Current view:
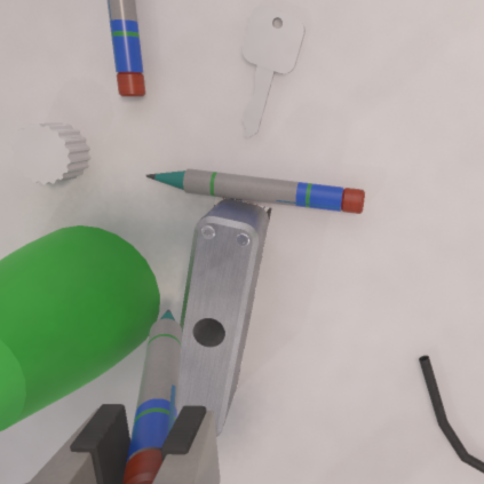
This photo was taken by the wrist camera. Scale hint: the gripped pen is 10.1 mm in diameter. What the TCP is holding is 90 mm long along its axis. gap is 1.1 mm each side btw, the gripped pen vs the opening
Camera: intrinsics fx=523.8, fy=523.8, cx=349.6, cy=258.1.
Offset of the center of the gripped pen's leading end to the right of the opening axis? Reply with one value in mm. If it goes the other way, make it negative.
-11.5

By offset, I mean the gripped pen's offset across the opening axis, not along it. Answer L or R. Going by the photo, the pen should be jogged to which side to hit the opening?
R

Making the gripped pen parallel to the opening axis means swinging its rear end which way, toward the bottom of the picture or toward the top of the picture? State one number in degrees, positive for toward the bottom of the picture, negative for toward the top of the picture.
-2

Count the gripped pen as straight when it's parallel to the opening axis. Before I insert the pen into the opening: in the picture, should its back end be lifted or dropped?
Lifted

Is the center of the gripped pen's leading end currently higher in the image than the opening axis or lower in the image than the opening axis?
Higher

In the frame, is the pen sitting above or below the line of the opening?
Above

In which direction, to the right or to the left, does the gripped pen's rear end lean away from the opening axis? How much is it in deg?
14° right

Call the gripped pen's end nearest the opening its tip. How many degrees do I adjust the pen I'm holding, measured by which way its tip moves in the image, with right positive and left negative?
14°
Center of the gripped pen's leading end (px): (168, 310)
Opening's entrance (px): (209, 332)
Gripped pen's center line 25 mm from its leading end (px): (164, 343)
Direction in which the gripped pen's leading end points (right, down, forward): [-0.27, -0.33, 0.91]
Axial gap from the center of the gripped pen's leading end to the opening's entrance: 8.4 mm
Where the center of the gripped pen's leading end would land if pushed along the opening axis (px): (175, 301)
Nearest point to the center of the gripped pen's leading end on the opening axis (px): (203, 342)
